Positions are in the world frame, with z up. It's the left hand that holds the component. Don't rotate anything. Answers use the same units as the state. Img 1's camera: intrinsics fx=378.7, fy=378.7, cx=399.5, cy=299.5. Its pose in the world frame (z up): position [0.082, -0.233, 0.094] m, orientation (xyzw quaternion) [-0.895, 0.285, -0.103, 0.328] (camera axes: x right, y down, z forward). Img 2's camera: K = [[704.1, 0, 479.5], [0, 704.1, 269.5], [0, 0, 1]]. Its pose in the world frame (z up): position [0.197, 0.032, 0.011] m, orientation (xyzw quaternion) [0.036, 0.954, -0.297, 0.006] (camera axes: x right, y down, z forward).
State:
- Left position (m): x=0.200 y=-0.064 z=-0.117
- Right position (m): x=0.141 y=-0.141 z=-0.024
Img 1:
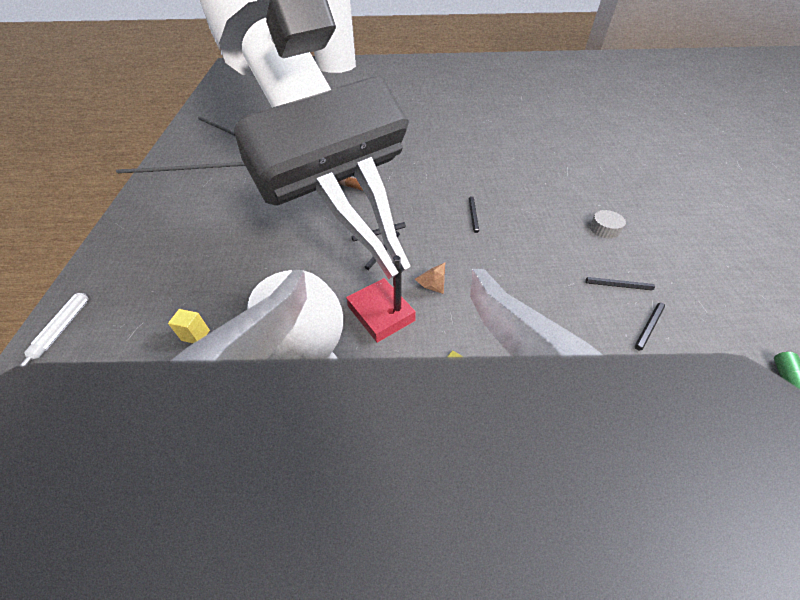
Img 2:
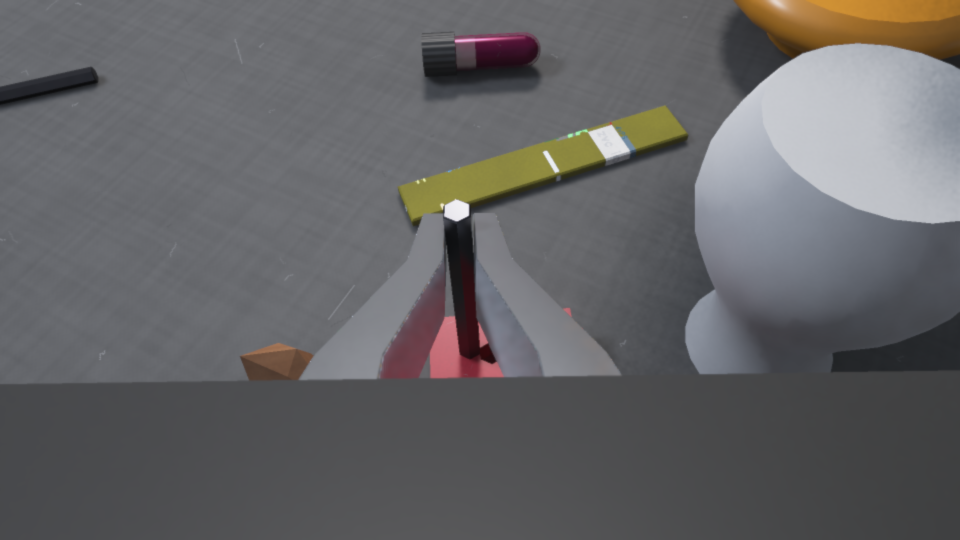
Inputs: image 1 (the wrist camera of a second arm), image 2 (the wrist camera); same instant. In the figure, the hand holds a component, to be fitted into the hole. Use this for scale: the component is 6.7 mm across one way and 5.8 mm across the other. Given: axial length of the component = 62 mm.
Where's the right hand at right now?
x=0.141 y=-0.141 z=-0.024
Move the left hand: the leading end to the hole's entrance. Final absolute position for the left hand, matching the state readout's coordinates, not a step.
x=0.194 y=-0.063 z=-0.117
